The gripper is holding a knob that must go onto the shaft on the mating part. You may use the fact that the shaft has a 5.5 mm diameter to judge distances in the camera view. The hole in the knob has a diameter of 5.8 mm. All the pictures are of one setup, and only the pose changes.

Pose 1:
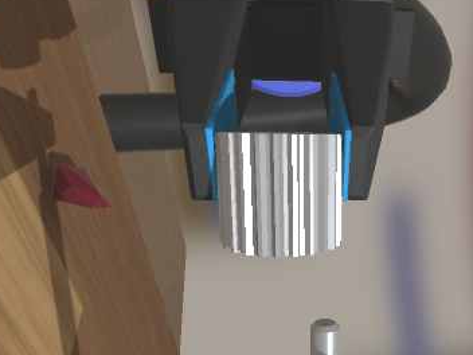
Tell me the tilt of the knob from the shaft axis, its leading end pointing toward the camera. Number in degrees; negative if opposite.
0

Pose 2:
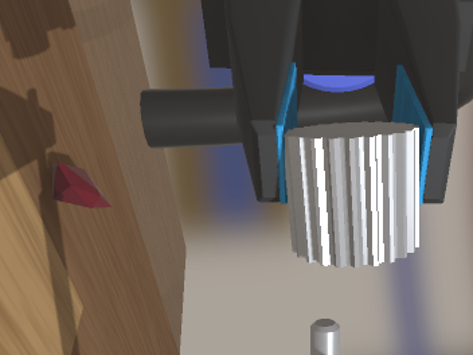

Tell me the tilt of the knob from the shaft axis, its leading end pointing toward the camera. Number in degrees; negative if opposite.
-6

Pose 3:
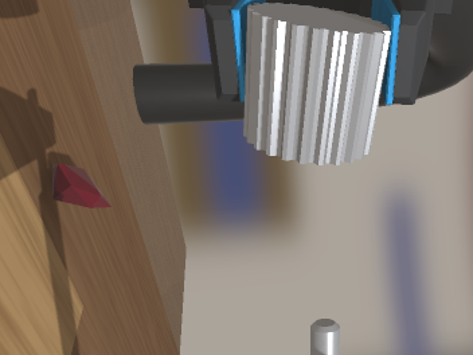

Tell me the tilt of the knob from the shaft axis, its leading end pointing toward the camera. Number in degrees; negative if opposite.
-19

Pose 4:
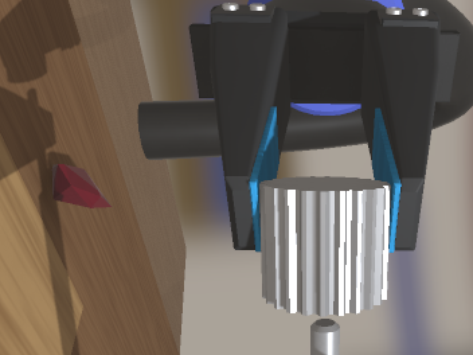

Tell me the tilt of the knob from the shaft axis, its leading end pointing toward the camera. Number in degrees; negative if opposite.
0

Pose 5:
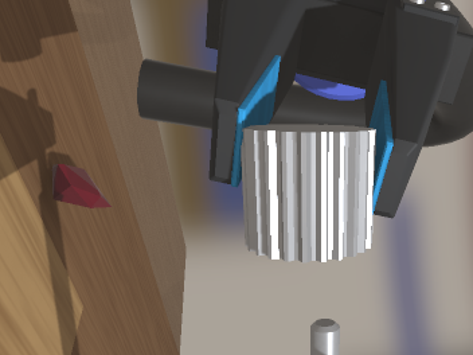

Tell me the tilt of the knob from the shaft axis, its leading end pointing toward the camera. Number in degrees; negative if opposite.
-3

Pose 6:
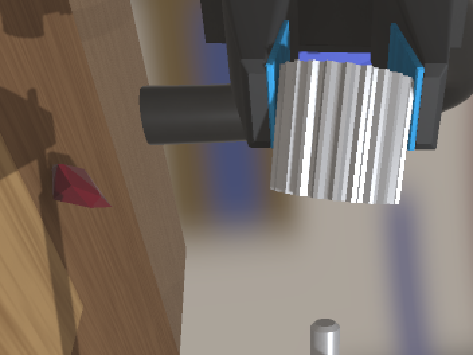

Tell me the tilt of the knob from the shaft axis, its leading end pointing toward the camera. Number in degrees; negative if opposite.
3

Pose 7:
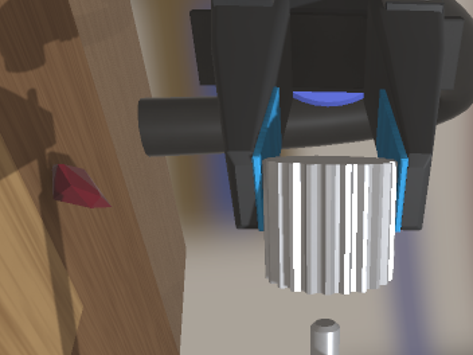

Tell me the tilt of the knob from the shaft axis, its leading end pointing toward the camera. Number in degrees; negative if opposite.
0

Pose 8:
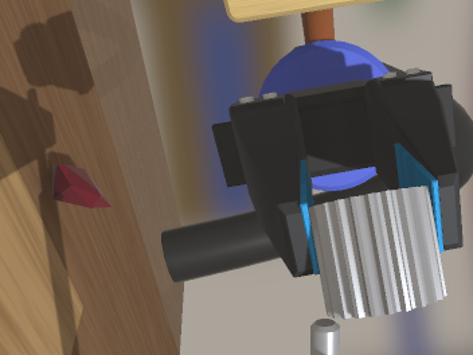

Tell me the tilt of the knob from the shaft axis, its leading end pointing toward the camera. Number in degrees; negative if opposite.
12
